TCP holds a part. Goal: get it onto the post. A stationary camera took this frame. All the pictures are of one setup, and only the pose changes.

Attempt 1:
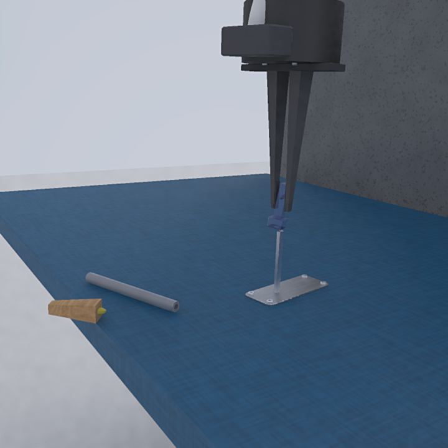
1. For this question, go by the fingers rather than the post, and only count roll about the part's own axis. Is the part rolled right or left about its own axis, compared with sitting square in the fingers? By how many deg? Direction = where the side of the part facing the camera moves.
Right, 24°
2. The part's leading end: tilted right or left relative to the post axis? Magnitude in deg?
Left, 9°
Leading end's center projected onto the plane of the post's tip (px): [276, 229]

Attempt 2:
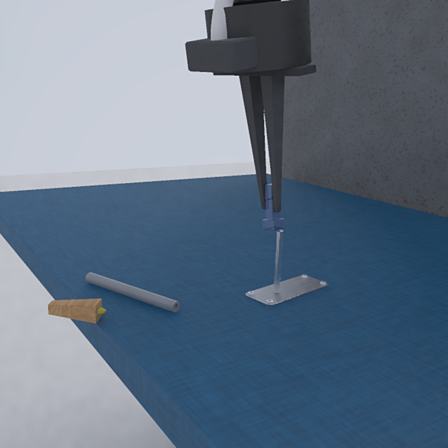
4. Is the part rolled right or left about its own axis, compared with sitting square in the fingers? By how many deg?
0°
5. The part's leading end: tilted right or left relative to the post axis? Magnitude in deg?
Right, 5°
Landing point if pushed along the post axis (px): [273, 230]
